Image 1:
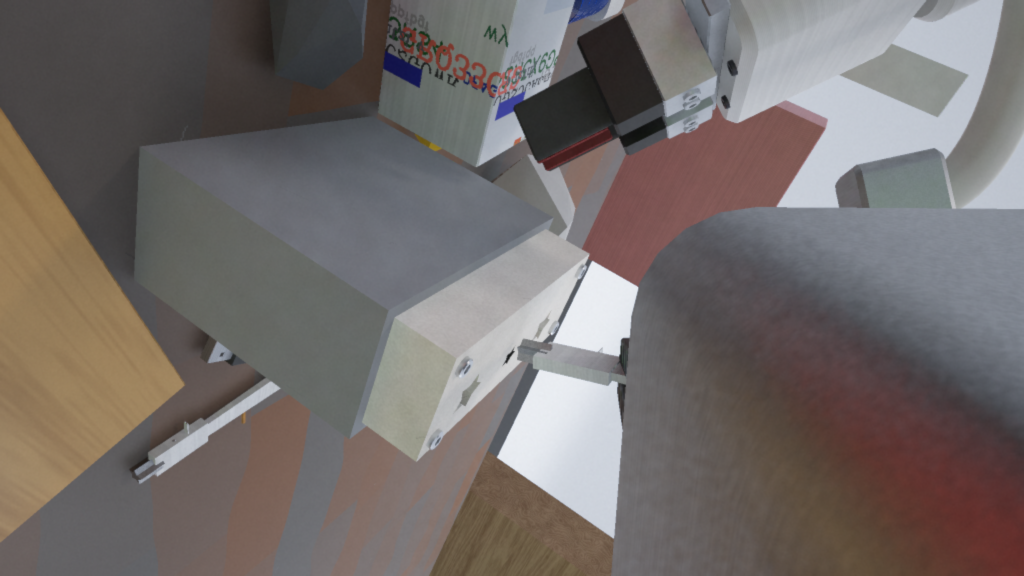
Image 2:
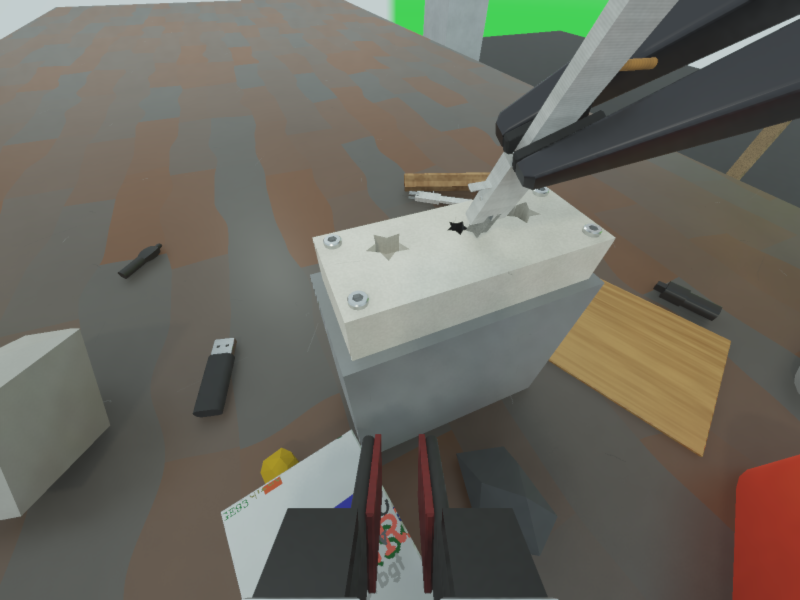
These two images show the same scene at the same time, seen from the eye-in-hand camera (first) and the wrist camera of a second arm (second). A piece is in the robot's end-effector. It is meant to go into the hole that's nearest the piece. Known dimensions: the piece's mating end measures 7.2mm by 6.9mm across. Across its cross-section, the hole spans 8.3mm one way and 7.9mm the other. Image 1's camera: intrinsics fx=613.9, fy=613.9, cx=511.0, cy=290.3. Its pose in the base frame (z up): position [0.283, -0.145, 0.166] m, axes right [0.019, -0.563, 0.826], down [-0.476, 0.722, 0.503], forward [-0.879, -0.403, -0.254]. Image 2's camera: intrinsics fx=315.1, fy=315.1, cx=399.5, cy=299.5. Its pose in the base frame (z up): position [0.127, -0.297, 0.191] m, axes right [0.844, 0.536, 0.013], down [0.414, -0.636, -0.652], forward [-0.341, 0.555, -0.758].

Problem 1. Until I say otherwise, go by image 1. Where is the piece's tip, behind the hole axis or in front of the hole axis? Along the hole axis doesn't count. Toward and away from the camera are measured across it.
In front
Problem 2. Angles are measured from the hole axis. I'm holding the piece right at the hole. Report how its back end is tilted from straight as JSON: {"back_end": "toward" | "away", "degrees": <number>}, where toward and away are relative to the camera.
{"back_end": "toward", "degrees": 15}
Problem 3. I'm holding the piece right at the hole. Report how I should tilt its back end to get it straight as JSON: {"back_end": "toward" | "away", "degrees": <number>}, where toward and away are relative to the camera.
{"back_end": "away", "degrees": 15}
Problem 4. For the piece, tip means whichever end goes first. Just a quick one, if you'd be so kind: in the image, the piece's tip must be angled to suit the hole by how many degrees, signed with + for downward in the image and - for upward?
-18°
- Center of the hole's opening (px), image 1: (509, 356)
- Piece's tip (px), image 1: (521, 350)
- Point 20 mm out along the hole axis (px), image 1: (561, 389)
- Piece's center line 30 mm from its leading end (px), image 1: (611, 370)
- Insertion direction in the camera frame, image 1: [-0.83, -0.50, 0.25]
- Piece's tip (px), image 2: (475, 228)
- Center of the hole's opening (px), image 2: (457, 227)
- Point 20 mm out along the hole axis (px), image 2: (468, 171)
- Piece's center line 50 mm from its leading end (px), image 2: (587, 77)
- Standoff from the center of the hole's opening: 3.3 mm
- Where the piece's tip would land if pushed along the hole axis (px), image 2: (473, 236)
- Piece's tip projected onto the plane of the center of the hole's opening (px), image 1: (512, 344)
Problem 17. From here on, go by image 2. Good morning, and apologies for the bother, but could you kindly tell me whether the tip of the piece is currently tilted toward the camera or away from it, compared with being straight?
Away
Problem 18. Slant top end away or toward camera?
away
